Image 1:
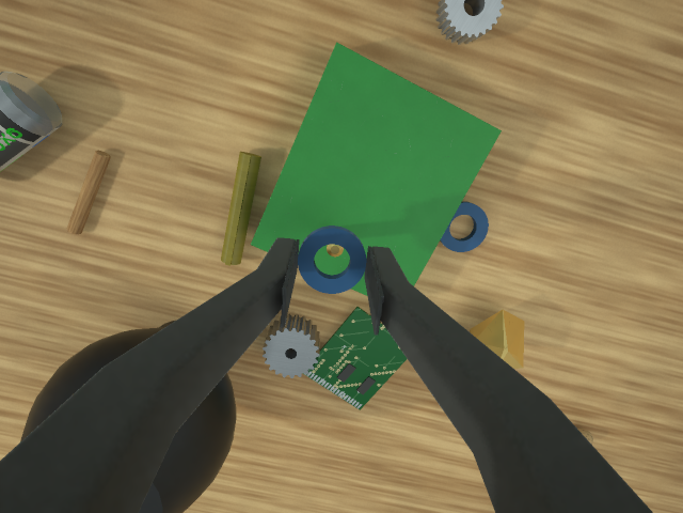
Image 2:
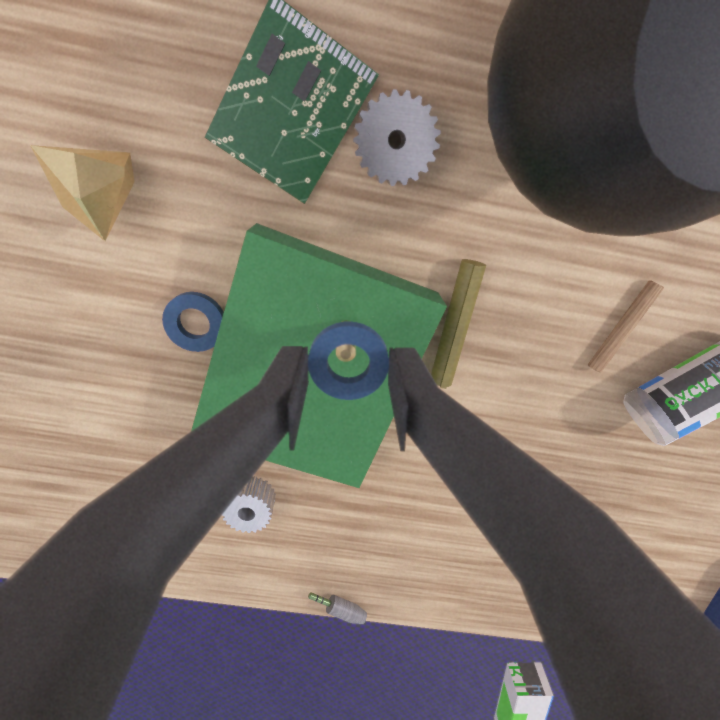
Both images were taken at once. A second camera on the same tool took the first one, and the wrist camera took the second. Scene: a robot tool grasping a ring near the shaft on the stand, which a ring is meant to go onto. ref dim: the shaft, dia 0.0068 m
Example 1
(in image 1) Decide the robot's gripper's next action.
It's lined up and straight, so guide it straight on.
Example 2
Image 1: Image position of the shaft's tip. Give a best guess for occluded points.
(335, 249)
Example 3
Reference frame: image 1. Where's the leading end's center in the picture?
(332, 258)
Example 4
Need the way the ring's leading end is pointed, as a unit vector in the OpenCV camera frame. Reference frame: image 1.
[-0.03, -0.29, 0.96]
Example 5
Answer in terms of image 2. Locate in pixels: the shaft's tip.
(345, 354)
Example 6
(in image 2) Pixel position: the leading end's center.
(348, 358)
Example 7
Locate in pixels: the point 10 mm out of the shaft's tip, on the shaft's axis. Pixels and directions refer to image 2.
(345, 367)
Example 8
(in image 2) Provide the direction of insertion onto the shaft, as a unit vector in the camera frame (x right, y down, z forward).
[-0.01, -0.42, 0.91]
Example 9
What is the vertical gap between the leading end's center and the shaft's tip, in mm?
6.6 mm
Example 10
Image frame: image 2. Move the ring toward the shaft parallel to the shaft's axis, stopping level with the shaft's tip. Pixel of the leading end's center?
(348, 350)
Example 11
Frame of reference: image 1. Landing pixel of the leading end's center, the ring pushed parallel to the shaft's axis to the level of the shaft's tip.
(332, 253)
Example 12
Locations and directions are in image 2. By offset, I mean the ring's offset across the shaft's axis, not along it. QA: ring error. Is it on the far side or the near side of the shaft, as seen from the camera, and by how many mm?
Near side, 1.5 mm
